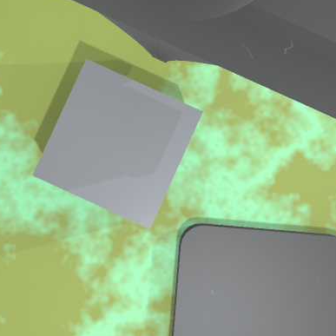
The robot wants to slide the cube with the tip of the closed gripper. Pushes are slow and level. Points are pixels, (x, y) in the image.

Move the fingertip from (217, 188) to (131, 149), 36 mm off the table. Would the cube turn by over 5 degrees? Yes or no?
No
